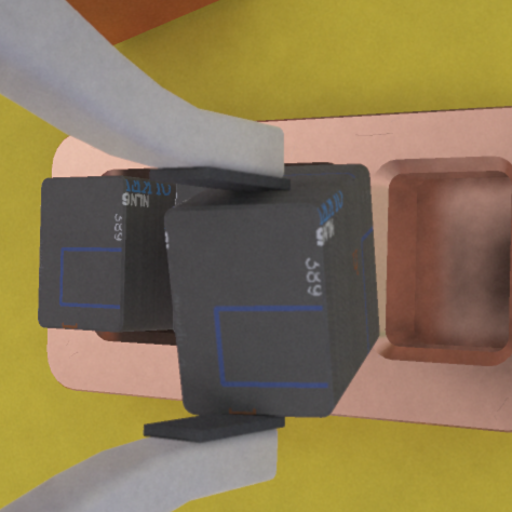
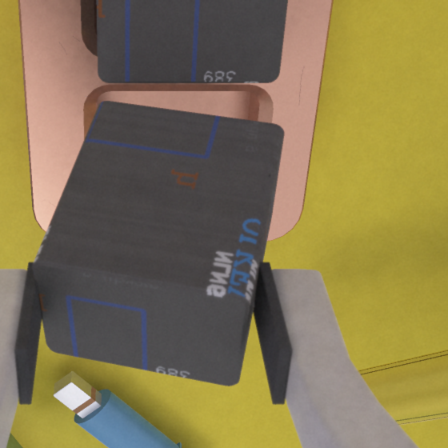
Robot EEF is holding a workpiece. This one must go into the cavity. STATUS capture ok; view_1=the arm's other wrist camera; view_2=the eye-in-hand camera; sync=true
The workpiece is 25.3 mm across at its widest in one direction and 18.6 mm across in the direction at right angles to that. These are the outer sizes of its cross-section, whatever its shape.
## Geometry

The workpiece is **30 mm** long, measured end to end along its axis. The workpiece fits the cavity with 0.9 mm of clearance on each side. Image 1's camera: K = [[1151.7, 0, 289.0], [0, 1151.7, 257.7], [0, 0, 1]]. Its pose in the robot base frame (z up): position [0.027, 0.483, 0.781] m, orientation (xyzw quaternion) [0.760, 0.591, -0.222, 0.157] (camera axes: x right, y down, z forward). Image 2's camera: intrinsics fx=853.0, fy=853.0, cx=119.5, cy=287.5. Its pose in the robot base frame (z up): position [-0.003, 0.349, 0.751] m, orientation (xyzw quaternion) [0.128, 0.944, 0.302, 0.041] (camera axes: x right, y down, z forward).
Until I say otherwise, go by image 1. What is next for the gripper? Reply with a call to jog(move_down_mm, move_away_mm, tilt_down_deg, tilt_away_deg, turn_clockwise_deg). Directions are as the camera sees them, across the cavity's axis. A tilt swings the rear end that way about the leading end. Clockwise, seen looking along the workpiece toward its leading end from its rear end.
jog(-0.3, -9.9, -14, 17, 0)

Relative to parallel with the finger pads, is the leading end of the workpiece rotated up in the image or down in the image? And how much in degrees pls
14 deg up

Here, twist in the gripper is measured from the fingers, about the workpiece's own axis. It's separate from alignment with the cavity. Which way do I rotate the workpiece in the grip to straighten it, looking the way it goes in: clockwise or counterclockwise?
clockwise

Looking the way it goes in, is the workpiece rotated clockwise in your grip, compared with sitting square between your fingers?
No
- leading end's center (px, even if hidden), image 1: (309, 255)
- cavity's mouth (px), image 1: (441, 260)
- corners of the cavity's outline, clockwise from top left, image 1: (383, 172), (507, 169), (503, 353), (379, 346)
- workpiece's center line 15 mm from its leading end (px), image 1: (281, 281)
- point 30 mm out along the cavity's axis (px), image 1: (346, 255)
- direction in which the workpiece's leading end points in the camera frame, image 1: [0.26, -0.23, 0.94]
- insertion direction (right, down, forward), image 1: [0.52, 0.02, 0.85]
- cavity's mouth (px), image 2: (176, 153)
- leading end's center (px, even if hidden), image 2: (188, 161)
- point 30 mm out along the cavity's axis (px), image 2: (188, 249)
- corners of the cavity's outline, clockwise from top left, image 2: (95, 96), (262, 96), (251, 205), (97, 205)
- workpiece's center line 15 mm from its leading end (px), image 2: (165, 239)
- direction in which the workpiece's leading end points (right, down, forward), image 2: [0.25, -0.76, 0.60]
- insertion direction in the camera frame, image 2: [0.00, -0.58, 0.81]
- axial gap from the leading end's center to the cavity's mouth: 22.5 mm
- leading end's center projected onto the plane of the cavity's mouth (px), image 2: (179, 98)
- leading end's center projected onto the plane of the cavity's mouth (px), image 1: (382, 258)

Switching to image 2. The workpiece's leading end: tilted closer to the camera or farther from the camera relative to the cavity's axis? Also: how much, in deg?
14 deg closer

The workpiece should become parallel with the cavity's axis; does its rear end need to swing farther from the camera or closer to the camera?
closer

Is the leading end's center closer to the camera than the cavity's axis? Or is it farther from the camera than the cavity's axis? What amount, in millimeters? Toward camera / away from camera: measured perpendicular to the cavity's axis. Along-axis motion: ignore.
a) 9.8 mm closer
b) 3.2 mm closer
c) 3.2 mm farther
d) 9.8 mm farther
a

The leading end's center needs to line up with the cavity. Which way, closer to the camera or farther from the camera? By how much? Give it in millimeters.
9.8 mm farther

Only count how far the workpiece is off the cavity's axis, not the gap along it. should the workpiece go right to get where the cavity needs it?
no

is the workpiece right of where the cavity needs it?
yes

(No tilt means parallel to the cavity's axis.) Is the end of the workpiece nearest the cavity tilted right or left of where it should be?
right

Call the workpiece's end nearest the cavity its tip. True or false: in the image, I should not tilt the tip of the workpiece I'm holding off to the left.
False
